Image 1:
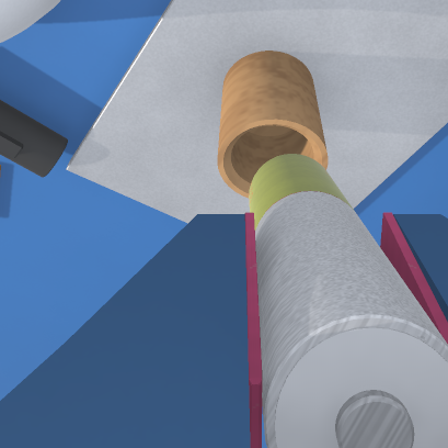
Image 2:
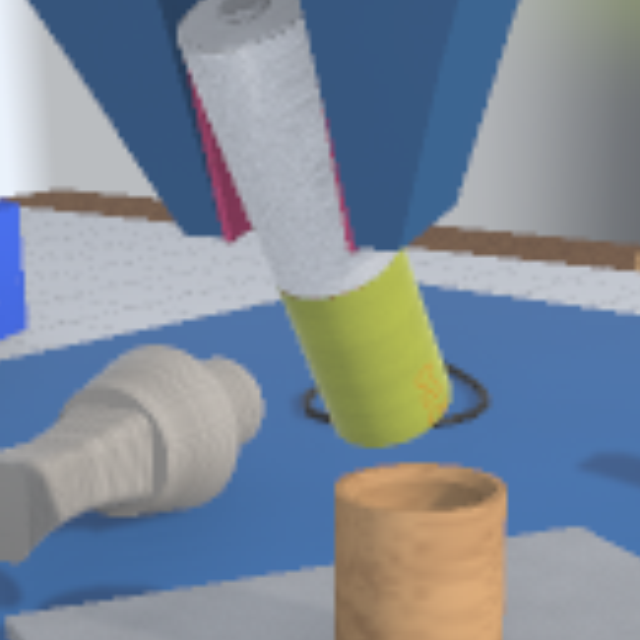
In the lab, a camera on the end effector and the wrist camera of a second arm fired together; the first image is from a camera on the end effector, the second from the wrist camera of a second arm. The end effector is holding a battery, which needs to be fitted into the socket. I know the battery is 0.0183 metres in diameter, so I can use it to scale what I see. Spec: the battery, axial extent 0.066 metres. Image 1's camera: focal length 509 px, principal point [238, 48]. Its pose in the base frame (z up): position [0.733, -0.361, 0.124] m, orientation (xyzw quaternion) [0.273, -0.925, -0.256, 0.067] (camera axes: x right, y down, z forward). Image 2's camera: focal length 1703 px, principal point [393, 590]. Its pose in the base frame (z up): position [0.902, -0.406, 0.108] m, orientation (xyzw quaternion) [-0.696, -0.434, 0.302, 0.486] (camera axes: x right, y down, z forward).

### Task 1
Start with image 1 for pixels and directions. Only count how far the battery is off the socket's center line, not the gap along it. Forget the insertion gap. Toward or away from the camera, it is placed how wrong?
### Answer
Too much toward the camera

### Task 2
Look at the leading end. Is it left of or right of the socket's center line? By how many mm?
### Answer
right, 3.7 mm

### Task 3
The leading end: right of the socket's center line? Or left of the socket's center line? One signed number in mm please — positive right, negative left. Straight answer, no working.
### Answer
3.7

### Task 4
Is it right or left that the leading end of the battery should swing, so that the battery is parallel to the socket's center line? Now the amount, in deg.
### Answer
right, 4 degrees

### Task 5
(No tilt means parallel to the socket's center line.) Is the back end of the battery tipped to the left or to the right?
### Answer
right

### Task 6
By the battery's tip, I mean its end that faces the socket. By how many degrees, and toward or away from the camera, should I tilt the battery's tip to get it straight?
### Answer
30 degrees, toward the camera.

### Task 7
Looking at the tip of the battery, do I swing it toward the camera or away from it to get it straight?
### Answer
Toward

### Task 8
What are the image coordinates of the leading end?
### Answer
[291, 196]

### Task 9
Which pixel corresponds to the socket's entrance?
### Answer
[272, 163]

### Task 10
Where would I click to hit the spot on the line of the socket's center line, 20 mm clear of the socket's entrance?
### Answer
[276, 233]

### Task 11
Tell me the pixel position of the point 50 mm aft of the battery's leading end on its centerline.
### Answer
[337, 326]

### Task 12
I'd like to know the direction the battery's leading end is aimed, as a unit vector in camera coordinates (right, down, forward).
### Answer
[0.00, -0.01, 1.00]

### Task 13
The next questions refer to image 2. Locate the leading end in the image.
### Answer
[392, 406]

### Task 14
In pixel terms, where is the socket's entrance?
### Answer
[419, 487]

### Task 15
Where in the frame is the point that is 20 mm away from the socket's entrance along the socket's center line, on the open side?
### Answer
[420, 355]

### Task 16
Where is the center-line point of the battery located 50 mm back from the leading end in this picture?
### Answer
[285, 116]

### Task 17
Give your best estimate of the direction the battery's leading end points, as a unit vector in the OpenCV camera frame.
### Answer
[0.27, 0.66, 0.70]

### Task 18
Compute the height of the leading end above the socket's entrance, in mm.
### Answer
12.4 mm

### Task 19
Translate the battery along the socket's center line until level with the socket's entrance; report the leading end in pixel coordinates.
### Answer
[391, 487]

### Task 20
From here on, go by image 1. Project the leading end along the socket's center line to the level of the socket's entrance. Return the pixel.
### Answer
[288, 155]

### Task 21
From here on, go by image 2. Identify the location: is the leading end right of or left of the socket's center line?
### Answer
left

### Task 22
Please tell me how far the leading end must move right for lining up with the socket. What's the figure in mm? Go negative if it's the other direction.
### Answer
4.2
